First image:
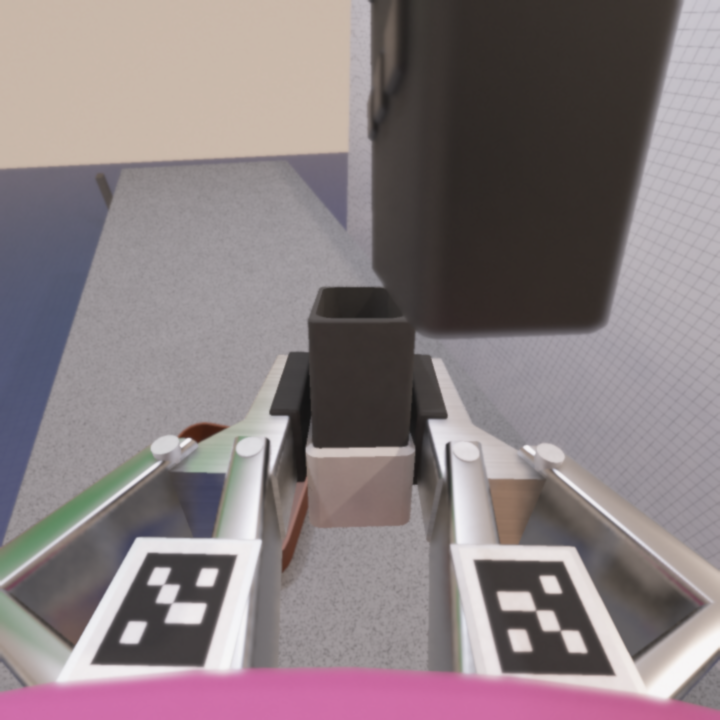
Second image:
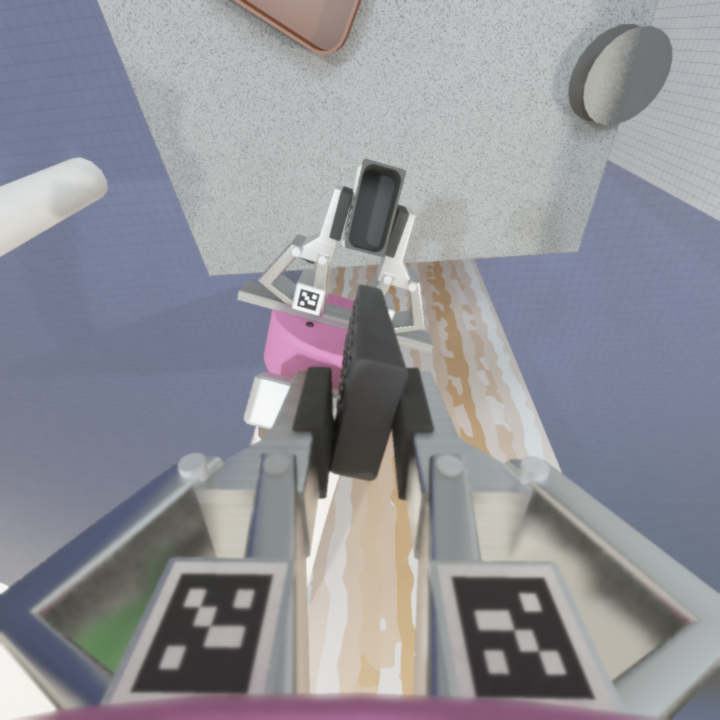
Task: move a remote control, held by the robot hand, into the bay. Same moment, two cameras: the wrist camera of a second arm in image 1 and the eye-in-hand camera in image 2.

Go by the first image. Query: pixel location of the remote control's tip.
(445, 290)
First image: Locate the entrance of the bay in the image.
(358, 299)
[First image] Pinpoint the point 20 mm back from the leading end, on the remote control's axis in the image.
(462, 44)
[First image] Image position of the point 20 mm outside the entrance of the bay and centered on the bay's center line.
(359, 209)
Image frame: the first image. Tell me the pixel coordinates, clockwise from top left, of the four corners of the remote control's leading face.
(375, 271), (455, 268), (605, 332), (423, 339)
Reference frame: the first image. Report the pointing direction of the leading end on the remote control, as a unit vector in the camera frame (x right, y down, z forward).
[0.02, 0.93, 0.36]
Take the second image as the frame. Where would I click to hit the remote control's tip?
(363, 317)
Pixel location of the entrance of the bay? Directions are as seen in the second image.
(374, 209)
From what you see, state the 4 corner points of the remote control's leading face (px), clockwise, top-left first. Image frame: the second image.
(359, 284), (382, 290), (367, 348), (345, 343)
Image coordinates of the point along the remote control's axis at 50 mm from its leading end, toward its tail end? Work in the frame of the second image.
(364, 350)
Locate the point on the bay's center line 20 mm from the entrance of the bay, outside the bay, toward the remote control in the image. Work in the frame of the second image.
(377, 208)
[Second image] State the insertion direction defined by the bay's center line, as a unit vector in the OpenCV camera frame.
[-0.03, -0.35, 0.94]
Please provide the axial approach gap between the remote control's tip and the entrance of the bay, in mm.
11 mm
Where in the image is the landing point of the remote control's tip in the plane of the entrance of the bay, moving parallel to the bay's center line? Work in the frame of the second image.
(362, 313)
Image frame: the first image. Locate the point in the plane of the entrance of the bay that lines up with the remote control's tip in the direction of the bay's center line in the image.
(437, 385)
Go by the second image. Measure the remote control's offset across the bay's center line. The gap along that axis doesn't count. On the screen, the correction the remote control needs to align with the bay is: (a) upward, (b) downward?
(a) upward
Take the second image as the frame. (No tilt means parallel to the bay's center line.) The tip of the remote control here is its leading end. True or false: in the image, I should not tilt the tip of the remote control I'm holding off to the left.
False
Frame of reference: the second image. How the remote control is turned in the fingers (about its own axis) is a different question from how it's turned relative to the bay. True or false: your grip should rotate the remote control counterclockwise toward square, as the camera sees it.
True
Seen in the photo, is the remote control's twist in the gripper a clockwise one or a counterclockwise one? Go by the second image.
It's a clockwise twist.
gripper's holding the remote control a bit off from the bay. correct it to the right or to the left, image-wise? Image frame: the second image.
to the right
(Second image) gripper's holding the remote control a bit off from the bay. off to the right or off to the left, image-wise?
to the left
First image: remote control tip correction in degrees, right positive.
-2
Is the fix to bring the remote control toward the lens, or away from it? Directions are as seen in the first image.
Away from the lens, 49 mm.
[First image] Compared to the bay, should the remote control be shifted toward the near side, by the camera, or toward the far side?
Toward the far side, 49 mm.
